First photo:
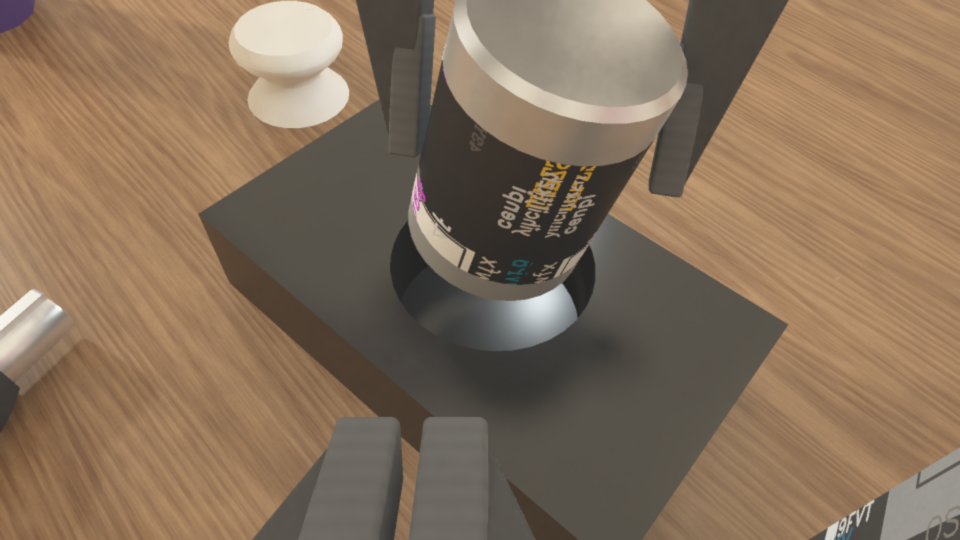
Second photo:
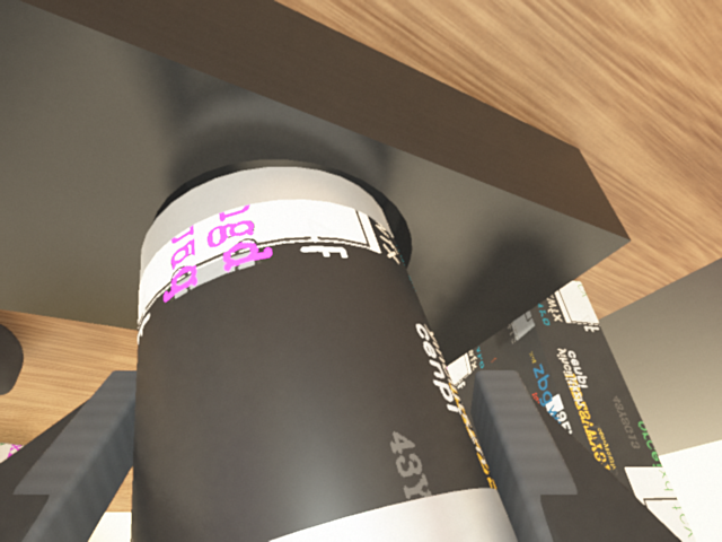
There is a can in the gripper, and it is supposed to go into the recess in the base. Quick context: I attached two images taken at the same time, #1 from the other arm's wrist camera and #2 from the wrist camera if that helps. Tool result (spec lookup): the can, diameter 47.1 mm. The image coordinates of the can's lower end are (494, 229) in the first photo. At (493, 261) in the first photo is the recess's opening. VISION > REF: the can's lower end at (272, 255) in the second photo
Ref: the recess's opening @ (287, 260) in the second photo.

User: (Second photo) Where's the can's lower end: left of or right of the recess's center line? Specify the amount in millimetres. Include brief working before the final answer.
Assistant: Leading end at (272, 255), recess at (287, 260)
Gap along the axis ≈ 4.3 mm
Pushed straight in, it lands at (273, 238)
Its miss has a component of 14.3 px left
Scale that way ≈ 4.79 px/mm
Offset = 14.3 / 4.79 = 3.0 mm
Answer: Left, 3.0 mm
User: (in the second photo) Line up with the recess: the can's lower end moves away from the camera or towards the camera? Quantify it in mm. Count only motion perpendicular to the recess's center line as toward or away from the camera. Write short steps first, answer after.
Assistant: The second photo: leading end at (272, 255), recess at (287, 260)
The first photo: leading end at (494, 229), recess at (493, 261)
Let g be the gap along the axis, d the offset away from the second photo's camera, and s the offset to the right in the second photo
s ≈ -3.0 mm
In the second photo it looks -0.9 mm out along the axis: 0.79 g + 0.62 d + 0.01 s = -0.9
In the first photo it looks 8.6 mm out along the axis: 0.62 g - 0.74 d - 0.26 s = 8.6
Solving: g = 4.3 mm, d = -6.9 mm
Answer: Away, 6.9 mm
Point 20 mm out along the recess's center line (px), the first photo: (498, 211)
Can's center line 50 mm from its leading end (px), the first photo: (553, 85)
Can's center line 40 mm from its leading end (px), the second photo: (311, 460)
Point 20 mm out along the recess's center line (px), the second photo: (283, 342)
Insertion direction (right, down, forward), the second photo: [-0.07, -0.80, 0.60]
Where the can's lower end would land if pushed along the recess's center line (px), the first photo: (493, 239)
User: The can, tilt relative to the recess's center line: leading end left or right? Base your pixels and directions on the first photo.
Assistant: Left
